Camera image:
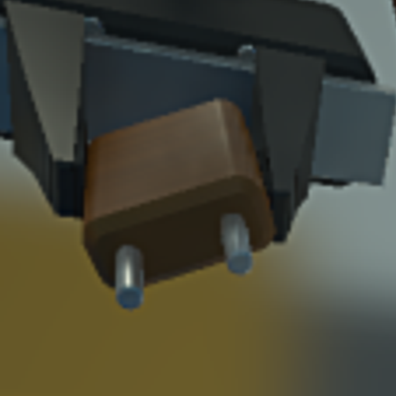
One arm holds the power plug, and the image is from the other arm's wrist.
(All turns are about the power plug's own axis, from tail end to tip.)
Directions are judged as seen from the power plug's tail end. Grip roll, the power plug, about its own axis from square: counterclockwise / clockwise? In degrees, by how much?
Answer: 25.2 degrees clockwise
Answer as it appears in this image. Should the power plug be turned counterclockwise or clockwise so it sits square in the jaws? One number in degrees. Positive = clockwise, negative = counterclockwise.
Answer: +25.2
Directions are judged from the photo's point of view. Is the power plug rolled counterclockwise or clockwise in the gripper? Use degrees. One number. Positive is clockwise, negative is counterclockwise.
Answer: -25.2
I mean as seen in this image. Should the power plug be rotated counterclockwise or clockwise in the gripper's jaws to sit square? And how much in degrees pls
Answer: 25.2 degrees clockwise
